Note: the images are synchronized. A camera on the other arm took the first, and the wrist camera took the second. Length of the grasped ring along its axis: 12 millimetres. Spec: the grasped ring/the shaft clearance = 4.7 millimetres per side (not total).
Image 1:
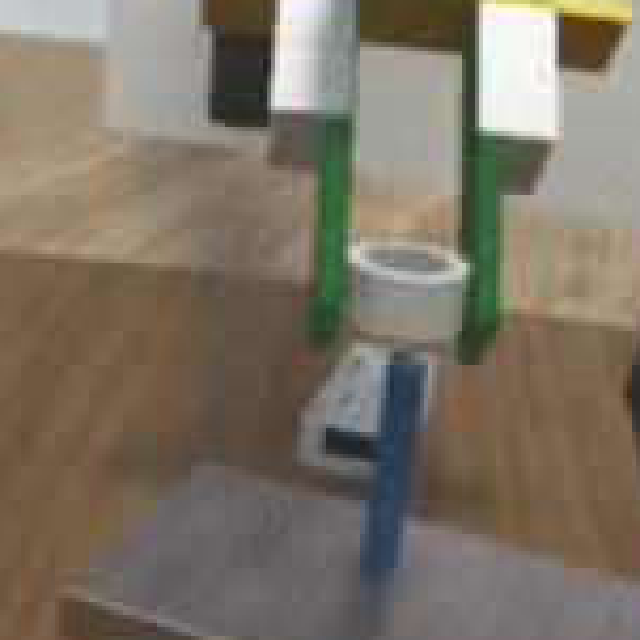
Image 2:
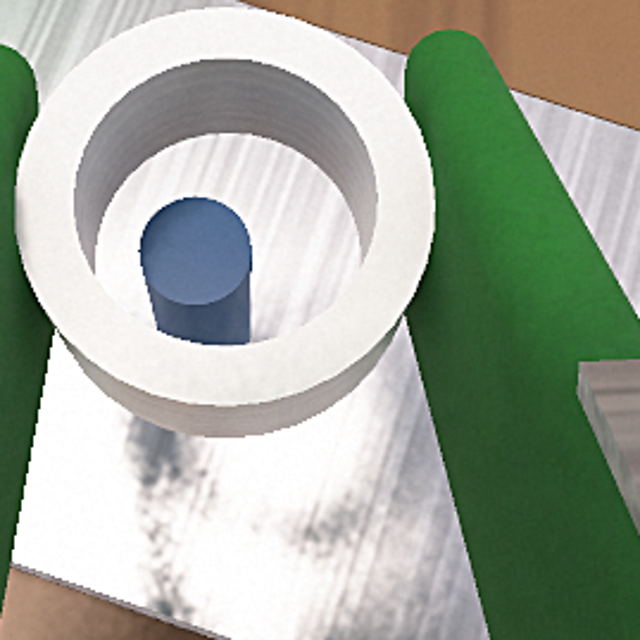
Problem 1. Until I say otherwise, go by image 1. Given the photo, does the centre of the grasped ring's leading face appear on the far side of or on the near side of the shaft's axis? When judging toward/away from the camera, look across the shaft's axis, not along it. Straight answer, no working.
Far side
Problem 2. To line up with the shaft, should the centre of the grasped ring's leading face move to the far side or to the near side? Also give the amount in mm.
2.8 mm to the near side
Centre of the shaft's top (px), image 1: (407, 364)
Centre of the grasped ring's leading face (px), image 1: (400, 318)
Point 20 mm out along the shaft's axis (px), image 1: (420, 270)
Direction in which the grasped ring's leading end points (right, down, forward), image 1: [-0.07, 0.86, 0.51]
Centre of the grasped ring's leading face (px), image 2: (228, 256)
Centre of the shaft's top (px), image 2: (195, 250)
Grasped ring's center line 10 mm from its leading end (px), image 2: (226, 209)
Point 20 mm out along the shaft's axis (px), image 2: (183, 152)
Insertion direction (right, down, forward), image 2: [-0.05, 0.31, 0.95]
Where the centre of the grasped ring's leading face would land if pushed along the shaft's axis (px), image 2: (230, 289)
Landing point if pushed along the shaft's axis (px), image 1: (394, 357)
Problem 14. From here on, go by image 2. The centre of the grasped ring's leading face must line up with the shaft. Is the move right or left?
Left
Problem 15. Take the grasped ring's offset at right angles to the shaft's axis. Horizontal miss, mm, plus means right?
2.3 mm
